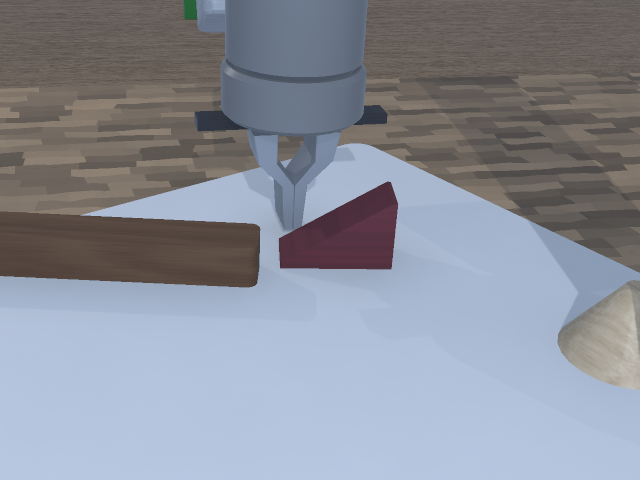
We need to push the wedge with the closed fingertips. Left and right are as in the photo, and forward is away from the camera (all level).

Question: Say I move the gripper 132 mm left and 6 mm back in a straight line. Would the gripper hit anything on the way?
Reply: No
